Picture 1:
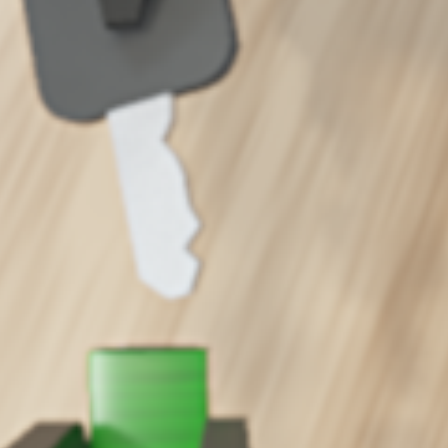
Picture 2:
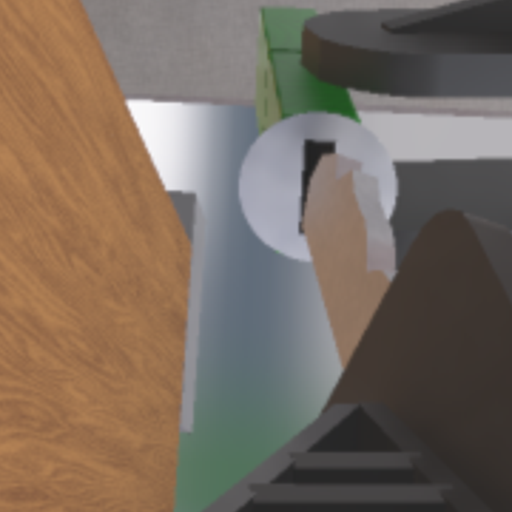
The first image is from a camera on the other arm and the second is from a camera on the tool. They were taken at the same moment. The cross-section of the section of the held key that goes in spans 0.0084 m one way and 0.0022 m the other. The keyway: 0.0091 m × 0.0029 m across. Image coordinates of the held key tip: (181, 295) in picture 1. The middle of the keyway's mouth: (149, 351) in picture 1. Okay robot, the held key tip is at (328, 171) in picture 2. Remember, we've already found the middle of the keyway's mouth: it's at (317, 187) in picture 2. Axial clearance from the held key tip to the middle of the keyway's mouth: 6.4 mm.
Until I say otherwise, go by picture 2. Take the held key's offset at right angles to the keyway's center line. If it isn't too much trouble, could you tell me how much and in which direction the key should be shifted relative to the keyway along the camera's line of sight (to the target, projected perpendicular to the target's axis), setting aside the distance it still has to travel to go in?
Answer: 3.6 mm away from the camera
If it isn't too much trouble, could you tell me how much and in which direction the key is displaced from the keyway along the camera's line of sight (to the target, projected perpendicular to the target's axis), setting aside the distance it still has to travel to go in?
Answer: 3.6 mm toward the camera
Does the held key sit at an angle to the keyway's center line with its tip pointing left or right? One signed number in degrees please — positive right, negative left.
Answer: -2
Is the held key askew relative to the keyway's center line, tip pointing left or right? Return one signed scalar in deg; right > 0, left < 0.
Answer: -2
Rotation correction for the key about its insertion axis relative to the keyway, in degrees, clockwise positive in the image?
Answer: -20
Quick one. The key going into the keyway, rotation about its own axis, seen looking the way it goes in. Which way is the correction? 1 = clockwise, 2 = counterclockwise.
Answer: 2
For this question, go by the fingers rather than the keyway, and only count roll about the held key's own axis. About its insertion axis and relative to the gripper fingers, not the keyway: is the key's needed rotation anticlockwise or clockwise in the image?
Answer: anticlockwise
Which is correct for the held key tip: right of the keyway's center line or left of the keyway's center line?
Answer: Right
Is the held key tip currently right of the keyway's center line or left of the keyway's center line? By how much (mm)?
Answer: Right, 1.3 mm
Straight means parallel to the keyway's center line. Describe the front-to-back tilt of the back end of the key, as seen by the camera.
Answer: Leaning away from the camera
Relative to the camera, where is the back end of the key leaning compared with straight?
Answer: Away from the camera
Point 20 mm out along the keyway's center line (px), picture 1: (148, 183)
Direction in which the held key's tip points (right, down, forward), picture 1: [0.20, 0.98, 0.07]
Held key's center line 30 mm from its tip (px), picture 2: (408, 404)
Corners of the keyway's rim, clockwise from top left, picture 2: (303, 139), (336, 141), (330, 235), (298, 233)
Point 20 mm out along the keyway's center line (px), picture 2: (339, 277)
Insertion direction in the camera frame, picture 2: [0.08, -0.17, 0.98]
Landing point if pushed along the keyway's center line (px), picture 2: (321, 148)
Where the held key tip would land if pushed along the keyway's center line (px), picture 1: (182, 350)
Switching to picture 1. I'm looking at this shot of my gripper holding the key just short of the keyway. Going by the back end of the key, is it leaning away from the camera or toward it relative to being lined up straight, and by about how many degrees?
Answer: Toward the camera, 4°
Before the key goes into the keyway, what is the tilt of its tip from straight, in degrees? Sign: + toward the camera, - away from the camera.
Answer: -4°
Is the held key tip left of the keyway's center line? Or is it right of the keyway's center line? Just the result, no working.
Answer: Right
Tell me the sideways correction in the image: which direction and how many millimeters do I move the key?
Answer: Left, 3.8 mm
